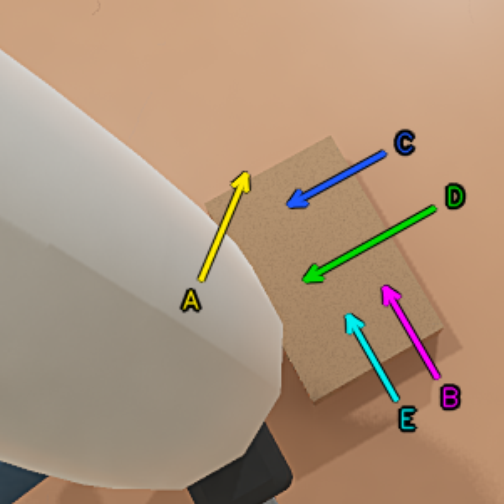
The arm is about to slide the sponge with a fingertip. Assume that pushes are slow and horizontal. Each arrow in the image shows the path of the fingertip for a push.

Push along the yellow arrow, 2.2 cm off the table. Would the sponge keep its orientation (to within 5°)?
No

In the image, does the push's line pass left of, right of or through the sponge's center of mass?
Left of it

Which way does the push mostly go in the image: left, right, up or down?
up
